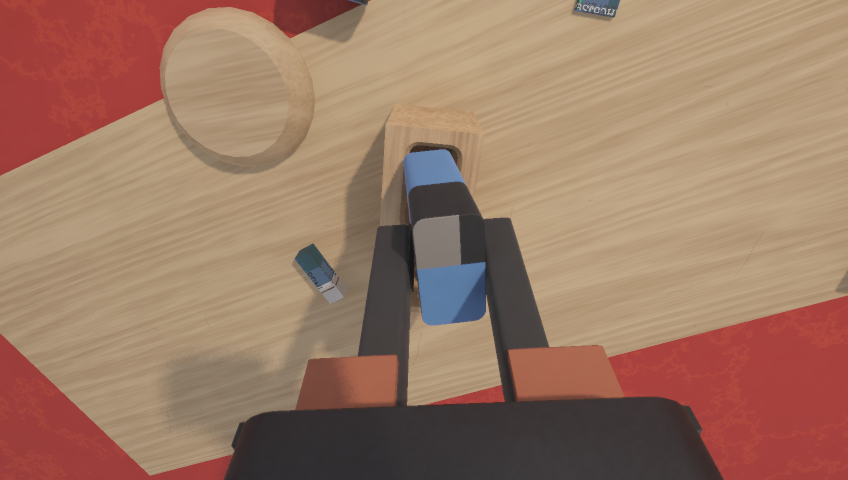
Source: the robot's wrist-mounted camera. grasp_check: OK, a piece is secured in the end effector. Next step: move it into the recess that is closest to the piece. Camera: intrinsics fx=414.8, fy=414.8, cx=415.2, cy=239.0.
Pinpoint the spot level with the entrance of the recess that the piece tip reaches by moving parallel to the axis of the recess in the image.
(430, 190)
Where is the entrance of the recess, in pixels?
(429, 190)
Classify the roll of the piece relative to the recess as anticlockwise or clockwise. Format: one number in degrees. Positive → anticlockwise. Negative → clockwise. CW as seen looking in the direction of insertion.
10
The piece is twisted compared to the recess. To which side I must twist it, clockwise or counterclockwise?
Clockwise
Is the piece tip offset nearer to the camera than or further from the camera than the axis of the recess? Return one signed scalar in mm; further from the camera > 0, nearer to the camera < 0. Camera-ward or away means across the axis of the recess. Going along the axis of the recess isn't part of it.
0.1
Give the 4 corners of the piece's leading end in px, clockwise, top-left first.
(402, 153), (451, 148), (455, 228), (411, 233)
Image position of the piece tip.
(430, 193)
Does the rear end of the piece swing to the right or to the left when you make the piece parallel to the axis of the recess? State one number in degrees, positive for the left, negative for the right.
6
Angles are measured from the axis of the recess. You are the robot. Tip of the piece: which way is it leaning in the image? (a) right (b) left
b
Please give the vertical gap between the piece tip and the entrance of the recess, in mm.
3.2 mm
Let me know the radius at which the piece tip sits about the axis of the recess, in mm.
0.2 mm
